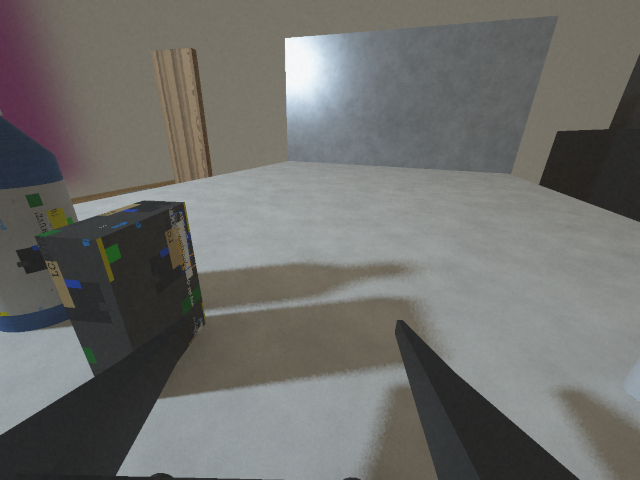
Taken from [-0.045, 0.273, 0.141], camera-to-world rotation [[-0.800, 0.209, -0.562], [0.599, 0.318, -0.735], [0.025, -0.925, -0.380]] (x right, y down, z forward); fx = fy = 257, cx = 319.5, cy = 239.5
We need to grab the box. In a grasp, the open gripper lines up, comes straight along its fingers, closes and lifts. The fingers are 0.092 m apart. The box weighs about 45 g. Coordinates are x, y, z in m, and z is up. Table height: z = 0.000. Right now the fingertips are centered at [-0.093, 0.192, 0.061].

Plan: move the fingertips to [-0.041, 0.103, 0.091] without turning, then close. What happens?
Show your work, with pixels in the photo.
Open fingertips: [44, 225] and [211, 230]
Their height above the table: 0.091 m
Way in: clear.
The fingers overlap it by 0.034 m from their tips.
Width at the pads: 0.029 m
Once gripped, the pads press on it head-on.
Weight: about 45 g
Center of mass: [146, 292]
The pads can hold that.
Answer: It's held firmly, and lifts cleanly.

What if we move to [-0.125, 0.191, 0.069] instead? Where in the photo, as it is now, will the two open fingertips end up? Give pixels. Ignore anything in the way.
[257, 283] and [435, 288]

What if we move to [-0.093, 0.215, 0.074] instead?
[202, 325] and [450, 331]
